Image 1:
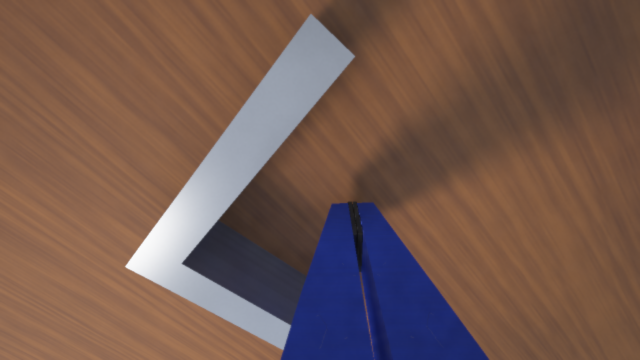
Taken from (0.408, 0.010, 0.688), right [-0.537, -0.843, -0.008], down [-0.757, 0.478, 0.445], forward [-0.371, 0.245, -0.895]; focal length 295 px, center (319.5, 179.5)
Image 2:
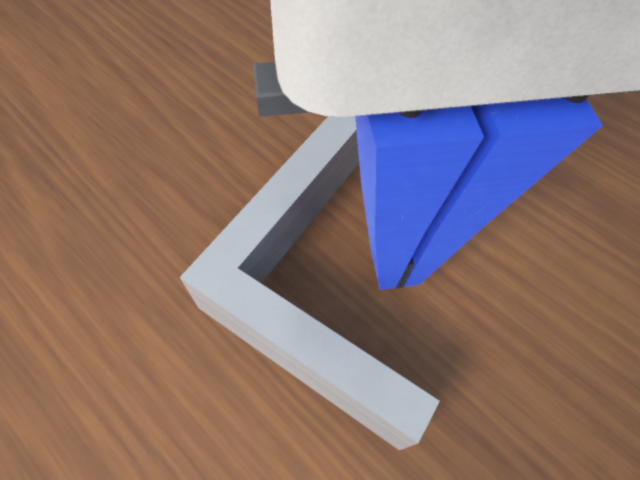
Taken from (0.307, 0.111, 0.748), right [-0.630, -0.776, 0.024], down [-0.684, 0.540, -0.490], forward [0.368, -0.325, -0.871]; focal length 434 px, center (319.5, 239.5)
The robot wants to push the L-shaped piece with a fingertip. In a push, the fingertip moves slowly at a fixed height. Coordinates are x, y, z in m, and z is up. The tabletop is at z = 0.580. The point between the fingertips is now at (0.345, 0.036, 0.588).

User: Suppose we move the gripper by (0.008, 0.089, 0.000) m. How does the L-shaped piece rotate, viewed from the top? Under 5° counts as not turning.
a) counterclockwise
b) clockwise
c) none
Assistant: b

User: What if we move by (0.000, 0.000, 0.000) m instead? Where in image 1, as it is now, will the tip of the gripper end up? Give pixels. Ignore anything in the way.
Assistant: (351, 218)

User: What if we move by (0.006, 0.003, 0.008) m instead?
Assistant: (339, 222)

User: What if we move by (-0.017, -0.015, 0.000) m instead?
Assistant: (404, 231)

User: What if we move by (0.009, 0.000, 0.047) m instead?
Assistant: (350, 298)
